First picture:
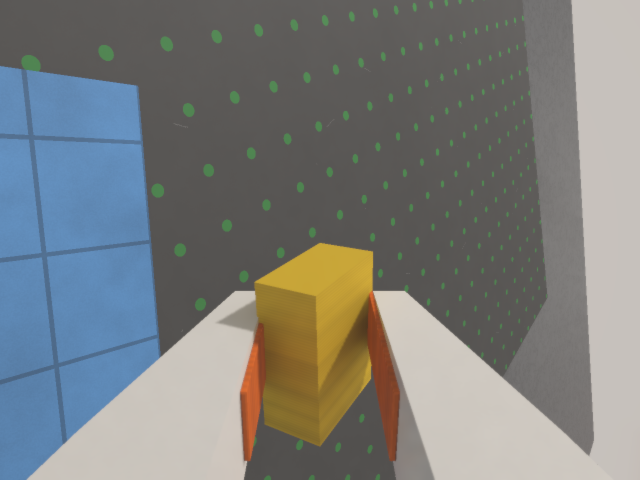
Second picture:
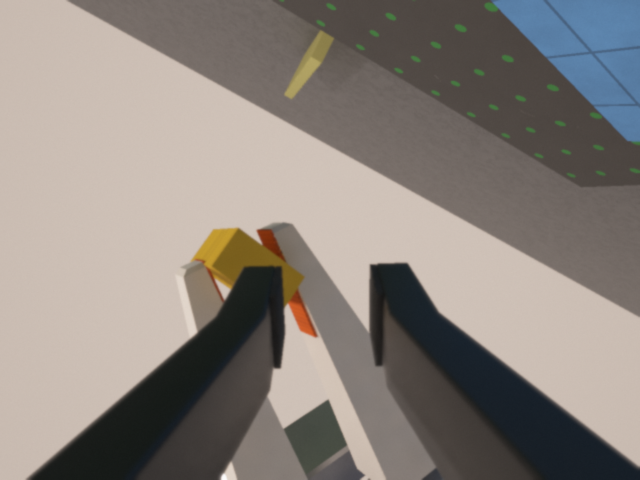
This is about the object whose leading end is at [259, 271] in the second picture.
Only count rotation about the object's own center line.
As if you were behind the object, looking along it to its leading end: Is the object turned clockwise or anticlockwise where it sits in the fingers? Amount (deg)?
29° clockwise
